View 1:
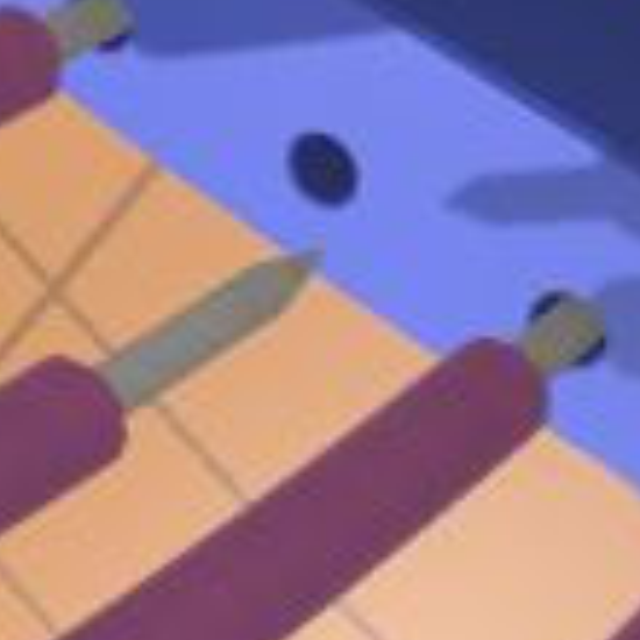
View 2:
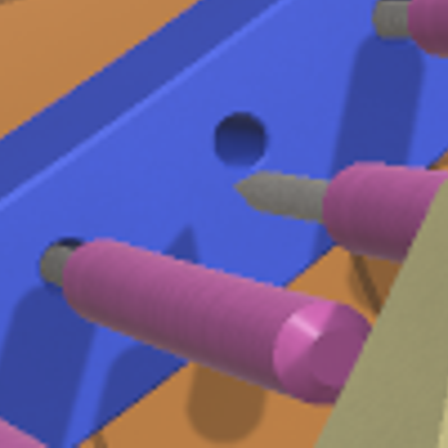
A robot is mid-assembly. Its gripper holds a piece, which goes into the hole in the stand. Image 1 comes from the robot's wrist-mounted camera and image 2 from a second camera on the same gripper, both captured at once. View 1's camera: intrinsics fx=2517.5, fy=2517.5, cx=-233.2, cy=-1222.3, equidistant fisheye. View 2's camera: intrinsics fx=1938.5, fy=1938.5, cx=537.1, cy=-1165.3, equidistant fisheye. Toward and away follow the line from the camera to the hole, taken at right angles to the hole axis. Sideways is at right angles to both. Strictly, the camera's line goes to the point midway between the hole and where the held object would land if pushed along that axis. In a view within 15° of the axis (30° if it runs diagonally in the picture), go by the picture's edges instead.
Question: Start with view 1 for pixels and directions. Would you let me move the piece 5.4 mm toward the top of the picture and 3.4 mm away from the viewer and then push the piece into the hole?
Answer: Yes. It's already straight, so go ahead.
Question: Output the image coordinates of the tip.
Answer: (320, 252)
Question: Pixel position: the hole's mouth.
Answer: (322, 170)
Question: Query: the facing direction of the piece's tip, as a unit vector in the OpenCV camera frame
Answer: [0.74, 0.00, 0.67]
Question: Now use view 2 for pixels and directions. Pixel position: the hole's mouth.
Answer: (242, 142)
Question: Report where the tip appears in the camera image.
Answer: (236, 186)
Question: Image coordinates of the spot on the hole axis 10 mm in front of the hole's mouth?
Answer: (283, 148)
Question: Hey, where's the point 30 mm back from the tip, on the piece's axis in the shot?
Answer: (380, 211)
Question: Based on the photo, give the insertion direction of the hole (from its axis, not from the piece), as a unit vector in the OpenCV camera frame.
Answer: [-0.55, 0.50, 0.67]
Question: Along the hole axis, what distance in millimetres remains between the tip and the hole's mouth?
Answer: 8.7 mm
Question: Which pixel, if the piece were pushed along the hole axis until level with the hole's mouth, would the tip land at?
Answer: (201, 179)
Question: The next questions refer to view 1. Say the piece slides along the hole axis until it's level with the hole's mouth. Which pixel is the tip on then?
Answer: (387, 206)
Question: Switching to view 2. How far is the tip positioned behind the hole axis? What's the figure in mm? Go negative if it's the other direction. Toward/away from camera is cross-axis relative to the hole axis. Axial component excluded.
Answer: -4.0
